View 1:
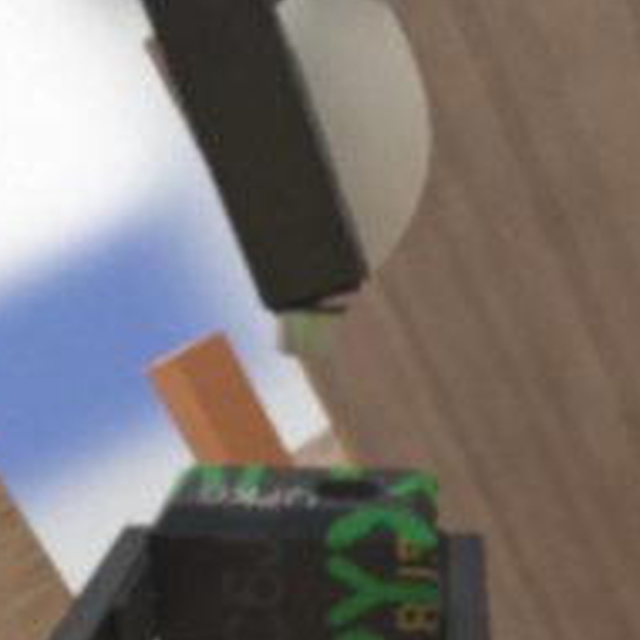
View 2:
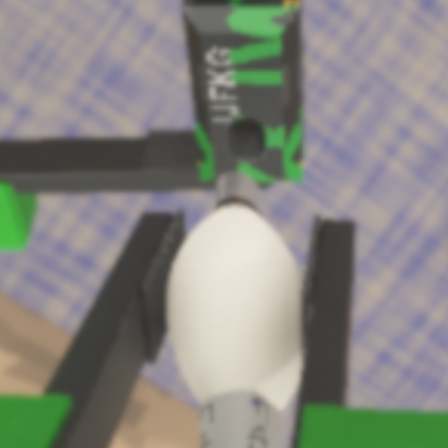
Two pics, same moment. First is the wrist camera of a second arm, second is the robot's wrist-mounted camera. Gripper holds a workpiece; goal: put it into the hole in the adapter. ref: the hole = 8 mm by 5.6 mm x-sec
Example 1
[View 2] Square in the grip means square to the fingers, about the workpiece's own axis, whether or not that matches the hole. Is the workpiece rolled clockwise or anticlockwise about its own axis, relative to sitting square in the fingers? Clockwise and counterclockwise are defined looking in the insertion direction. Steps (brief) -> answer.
Across its leading end, its midline runs from (222, 194) to (255, 182)
Square in the fingers, that would run from (220, 189) to (257, 187)
So it's rolled about 25° anticlockwise
Answer: anticlockwise
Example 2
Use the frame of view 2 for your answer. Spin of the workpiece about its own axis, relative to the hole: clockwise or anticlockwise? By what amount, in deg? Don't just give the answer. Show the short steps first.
Across its leading end, its midline runs from (222, 194) to (255, 182)
Matched to the hole, that would run from (220, 189) to (257, 187)
So it's rolled about 25° anticlockwise
Answer: 25° anticlockwise
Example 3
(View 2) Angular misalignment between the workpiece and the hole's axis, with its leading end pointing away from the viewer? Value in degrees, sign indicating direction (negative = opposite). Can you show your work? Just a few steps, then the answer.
Leading end at (239, 188)
30 mm back along its center line: (241, 384)
If it were straight, that would be at (218, 367)
The difference has a component of 16.5 px away from the viewer
At about 5.52 px/mm, that's 16.5 / 5.52 = 3.0 mm
Its rear end leans asin(3.0 / 30) = 6° that way, so its leading end points toward the viewer
Answer: -6
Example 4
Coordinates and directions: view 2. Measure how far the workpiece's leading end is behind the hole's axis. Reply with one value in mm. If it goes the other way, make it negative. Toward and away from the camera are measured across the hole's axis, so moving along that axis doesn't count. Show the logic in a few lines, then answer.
View 2: leading end at (239, 188), hole at (246, 140)
View 1: leading end at (308, 352), hole at (347, 487)
Let g be the gap along the axis, d the offset away from view 2's camera, and s the offset to the right in view 2
s ≈ -0.2 mm
In view 2 it looks 6.4 mm out along the axis: 0.63 g + 0.78 d = 6.4
In view 1 it looks 14.1 mm out along the axis: 0.91 g - 0.1 d + 0.41 s = 14.1
Solving: g = 15.1 mm, d = -4.0 mm
Answer: -4.0
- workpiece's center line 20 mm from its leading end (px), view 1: (326, 151)
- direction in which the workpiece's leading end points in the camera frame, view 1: [-0.14, 0.91, 0.39]
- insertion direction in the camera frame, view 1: [-0.03, 0.89, 0.46]
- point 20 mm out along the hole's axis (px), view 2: (235, 234)
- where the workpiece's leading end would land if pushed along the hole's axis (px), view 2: (247, 119)
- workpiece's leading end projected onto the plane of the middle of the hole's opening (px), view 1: (312, 485)
